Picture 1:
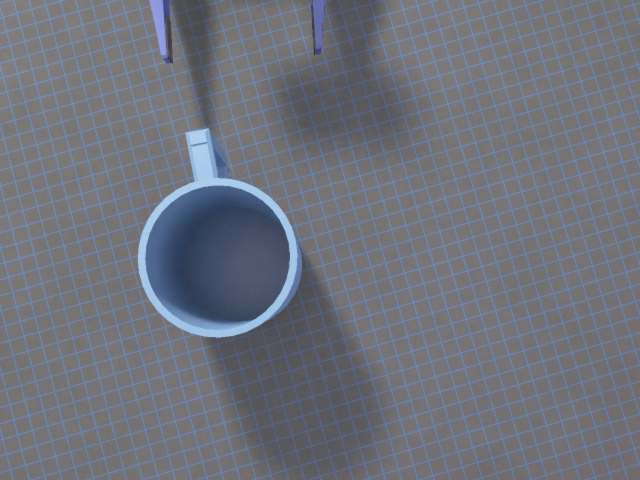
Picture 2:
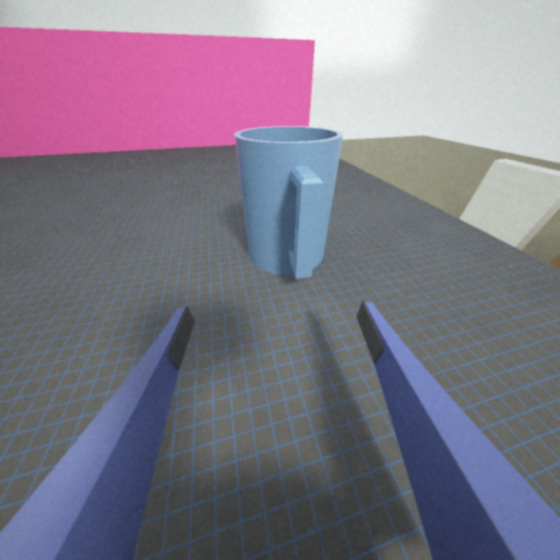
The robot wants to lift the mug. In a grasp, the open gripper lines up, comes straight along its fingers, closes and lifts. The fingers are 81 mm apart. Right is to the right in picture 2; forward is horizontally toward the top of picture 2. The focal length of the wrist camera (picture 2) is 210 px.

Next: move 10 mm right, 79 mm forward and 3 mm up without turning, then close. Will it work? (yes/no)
yes
